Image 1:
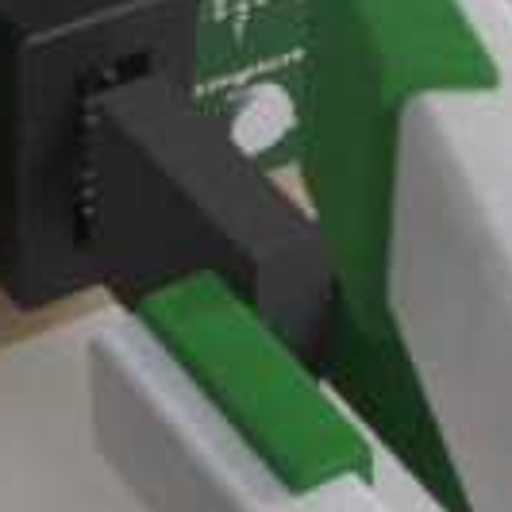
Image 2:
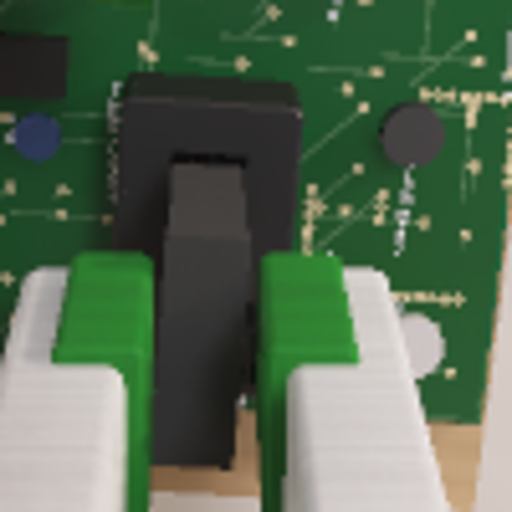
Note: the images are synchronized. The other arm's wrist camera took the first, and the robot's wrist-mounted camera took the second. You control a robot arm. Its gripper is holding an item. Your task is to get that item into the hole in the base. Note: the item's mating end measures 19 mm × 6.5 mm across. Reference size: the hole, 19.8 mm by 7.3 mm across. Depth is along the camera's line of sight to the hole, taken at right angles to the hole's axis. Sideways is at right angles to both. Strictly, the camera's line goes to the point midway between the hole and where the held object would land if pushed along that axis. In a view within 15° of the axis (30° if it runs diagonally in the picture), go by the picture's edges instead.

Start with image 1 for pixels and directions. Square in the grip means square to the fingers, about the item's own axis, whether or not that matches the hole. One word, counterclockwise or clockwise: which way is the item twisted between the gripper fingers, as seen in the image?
clockwise
